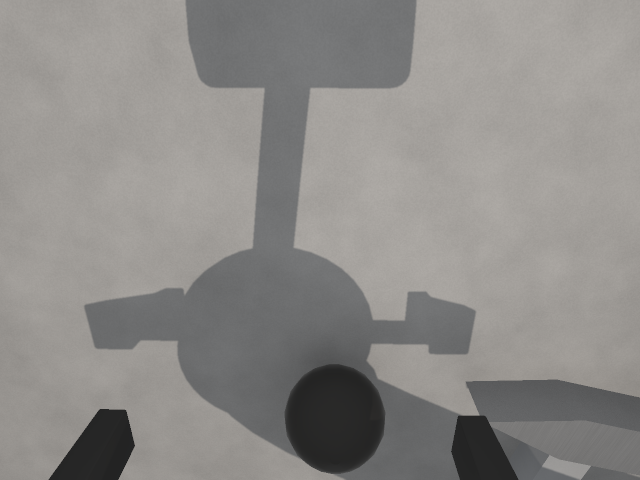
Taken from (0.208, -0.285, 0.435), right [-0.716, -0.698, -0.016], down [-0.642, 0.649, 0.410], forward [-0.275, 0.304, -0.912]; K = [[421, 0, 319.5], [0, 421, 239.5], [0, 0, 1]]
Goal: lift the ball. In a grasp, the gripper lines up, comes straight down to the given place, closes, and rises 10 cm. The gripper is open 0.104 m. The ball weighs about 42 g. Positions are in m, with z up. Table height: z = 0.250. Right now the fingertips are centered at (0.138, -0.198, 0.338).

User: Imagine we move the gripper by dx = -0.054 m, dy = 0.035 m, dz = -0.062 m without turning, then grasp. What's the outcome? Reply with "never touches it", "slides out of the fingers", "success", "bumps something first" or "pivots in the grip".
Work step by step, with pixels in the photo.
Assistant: Open fingertips: (231, 420) and (433, 423)
Their height above the table: 0.026 m
Way in: clear.
The fingers overlap it by 0.025 m from their tips.
Width at the pads: 0.050 m
Once gripped, the pads press on it head-on.
Weight: about 42 g
Center of mass: (334, 416), 0.003 m horizontally from the middle of where it's gripped
The pads can hold that.
Answer: success
